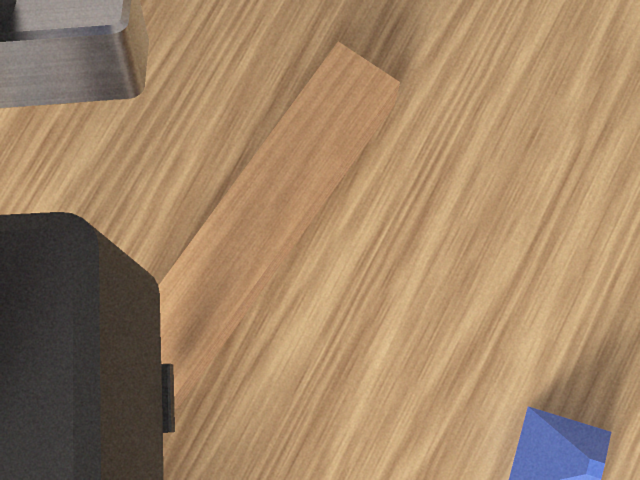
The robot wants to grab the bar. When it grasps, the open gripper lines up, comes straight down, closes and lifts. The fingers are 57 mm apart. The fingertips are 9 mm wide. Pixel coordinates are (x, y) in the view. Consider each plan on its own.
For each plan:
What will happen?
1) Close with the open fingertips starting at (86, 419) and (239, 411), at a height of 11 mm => A finger catches its edge, and pushes it aside.
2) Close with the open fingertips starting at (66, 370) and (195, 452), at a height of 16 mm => The fingers miss it, and close on air.
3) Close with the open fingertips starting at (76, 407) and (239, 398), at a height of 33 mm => The fingers miss it, and close on air.
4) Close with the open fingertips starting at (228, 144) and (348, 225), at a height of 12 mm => It's held firmly, and lifts cleanly.
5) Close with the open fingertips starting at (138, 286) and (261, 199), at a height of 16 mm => A finger hits the bar on the way in.
